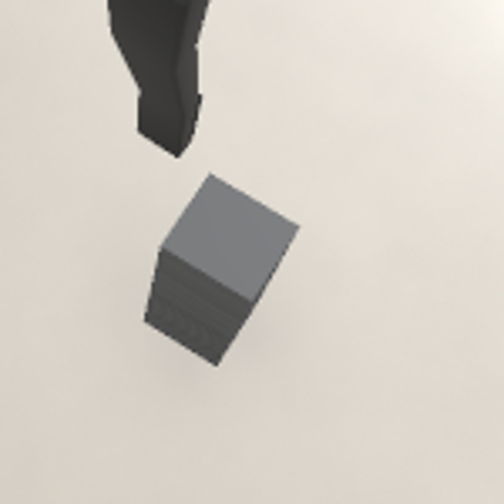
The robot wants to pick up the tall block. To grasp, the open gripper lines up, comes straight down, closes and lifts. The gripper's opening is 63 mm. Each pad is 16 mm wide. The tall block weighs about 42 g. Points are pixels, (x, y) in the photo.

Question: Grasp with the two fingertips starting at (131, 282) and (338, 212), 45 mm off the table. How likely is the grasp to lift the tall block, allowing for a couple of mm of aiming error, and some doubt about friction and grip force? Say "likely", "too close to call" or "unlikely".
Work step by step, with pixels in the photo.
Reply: Way in: clear.
The fingers overlap it by 23 mm from their tips.
Width at the pads: 35 mm
Once gripped, the pads press on it about 5° from head-on.
Weight: about 42 g
Center of mass: (213, 279), 4 mm horizontally from the middle of where it's gripped
The pads can hold that.
Answer: likely
